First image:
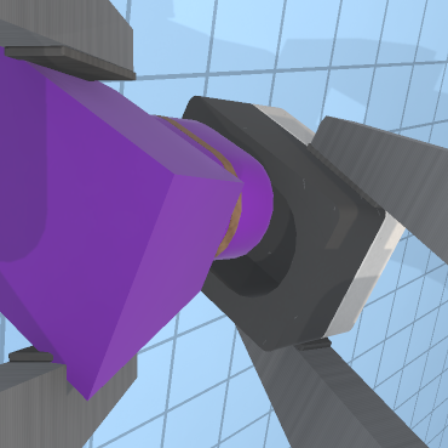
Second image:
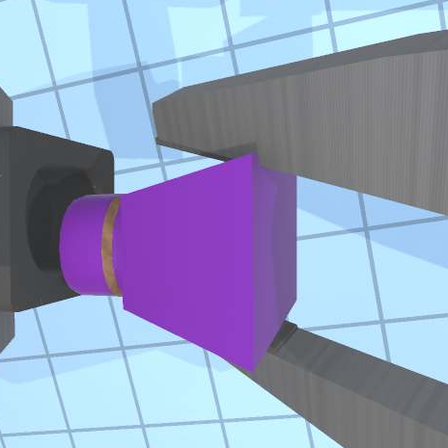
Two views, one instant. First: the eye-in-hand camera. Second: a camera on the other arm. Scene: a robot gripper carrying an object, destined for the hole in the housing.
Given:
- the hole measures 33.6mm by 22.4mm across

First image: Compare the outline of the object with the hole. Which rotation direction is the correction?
Clockwise
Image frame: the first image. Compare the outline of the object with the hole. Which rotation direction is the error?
Counterclockwise
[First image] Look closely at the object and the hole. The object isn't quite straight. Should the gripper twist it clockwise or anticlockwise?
clockwise
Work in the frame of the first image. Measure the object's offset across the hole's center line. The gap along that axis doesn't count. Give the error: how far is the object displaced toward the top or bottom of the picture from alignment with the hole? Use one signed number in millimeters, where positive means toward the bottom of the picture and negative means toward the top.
-6 mm
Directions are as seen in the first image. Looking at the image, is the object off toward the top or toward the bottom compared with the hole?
It's off toward the top of the image.
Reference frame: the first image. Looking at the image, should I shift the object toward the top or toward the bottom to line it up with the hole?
Shift it toward the bottom of the image.
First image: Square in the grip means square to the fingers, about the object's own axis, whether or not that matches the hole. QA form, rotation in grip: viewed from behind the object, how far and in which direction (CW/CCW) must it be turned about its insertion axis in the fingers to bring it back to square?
29° CCW
